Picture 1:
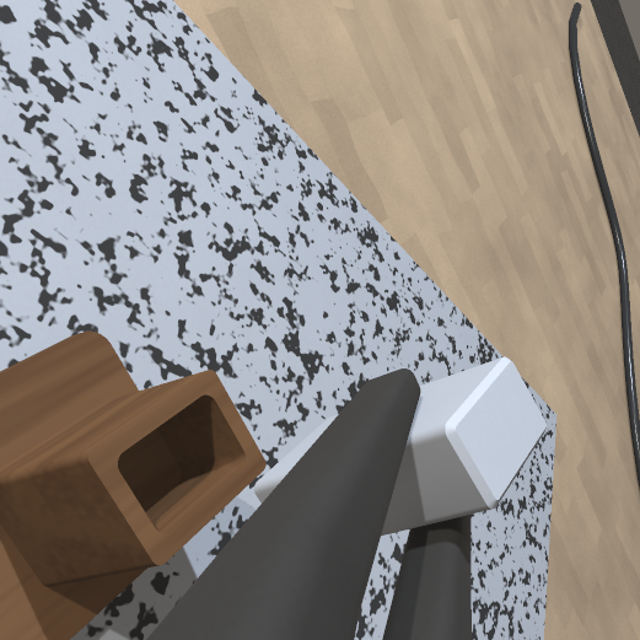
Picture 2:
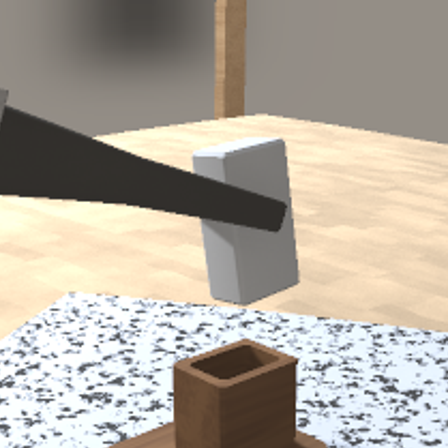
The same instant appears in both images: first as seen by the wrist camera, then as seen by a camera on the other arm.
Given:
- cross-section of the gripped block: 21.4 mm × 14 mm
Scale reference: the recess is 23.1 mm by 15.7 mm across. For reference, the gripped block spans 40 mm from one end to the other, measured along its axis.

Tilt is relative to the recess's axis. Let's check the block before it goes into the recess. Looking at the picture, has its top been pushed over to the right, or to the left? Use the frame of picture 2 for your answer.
Left

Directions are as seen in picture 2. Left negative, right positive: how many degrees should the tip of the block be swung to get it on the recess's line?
-7°

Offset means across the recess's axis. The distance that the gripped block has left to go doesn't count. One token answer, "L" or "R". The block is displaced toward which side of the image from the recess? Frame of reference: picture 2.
R

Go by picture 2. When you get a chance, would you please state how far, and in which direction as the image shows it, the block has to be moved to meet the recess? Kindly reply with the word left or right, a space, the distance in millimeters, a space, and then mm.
left 5.5 mm

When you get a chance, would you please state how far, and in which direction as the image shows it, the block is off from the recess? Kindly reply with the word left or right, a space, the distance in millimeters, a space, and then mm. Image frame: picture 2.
right 5.5 mm

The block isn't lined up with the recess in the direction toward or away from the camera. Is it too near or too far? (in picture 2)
Too near
